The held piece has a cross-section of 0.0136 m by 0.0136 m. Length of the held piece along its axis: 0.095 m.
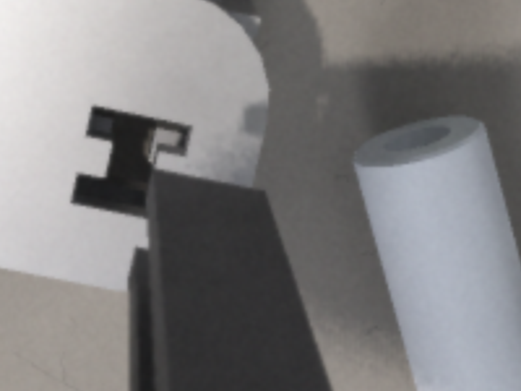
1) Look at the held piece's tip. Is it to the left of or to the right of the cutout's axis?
right
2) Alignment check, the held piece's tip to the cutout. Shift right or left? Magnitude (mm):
left, 7.5 mm
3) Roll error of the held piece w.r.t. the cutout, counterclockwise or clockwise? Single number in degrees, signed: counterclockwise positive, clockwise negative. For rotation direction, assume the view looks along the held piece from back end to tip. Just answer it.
0
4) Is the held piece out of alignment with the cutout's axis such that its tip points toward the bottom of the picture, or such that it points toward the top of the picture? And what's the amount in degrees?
0 degrees
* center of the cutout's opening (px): [131, 164]
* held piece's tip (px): [196, 234]
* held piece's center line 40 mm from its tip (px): [215, 353]
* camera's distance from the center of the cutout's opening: 22.7 cm
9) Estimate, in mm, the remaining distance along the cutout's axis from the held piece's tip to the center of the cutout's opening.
Can't tell exactly when looking along the axis: roughly 17 to 41 mm. A look from the side would help.
